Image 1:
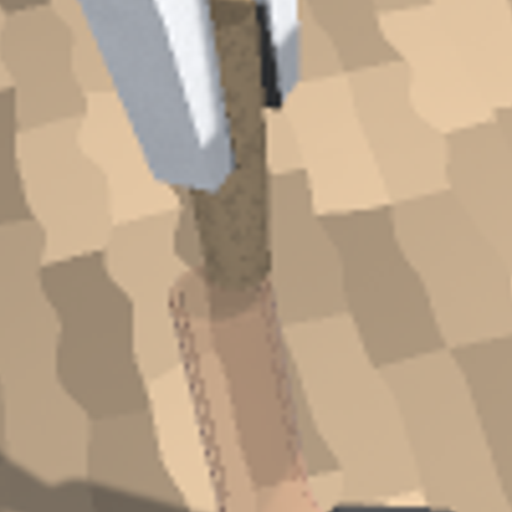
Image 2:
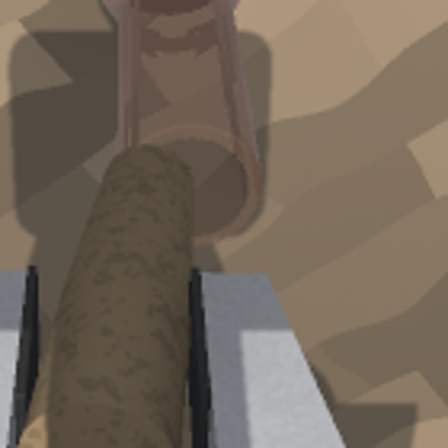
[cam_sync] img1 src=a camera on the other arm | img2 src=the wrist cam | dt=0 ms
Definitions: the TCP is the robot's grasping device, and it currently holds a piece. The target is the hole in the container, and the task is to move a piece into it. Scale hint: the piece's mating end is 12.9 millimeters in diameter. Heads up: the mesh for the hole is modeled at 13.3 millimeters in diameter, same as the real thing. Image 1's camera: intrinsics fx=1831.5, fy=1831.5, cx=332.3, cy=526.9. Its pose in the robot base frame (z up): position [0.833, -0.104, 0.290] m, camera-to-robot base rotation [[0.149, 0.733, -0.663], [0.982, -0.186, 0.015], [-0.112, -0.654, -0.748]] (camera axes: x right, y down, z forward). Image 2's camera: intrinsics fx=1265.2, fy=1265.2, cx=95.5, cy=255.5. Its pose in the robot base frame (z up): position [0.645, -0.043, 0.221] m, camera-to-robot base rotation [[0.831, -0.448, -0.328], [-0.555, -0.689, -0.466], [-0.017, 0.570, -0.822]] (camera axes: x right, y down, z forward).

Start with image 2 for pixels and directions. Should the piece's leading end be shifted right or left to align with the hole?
right
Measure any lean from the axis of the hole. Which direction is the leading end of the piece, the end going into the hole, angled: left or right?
right
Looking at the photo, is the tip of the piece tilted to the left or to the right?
To the right.
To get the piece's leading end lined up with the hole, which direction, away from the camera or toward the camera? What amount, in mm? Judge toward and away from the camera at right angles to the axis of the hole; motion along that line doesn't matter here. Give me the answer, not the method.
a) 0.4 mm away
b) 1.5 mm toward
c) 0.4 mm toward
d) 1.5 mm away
d
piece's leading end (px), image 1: (238, 270)
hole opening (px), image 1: (220, 291)
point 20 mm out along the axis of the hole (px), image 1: (199, 191)
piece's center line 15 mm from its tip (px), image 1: (229, 190)
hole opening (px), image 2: (189, 189)
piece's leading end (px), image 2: (148, 183)
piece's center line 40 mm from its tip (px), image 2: (105, 421)
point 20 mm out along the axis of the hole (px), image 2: (198, 294)
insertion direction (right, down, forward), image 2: [0.02, -0.57, 0.82]
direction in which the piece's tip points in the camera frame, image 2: [0.13, -0.56, 0.82]
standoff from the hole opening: 0.7 mm
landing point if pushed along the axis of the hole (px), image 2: (148, 180)
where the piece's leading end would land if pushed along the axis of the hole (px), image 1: (239, 274)
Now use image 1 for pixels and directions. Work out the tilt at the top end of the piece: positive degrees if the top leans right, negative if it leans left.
+3.8°
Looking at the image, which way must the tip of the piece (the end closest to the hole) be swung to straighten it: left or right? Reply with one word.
right
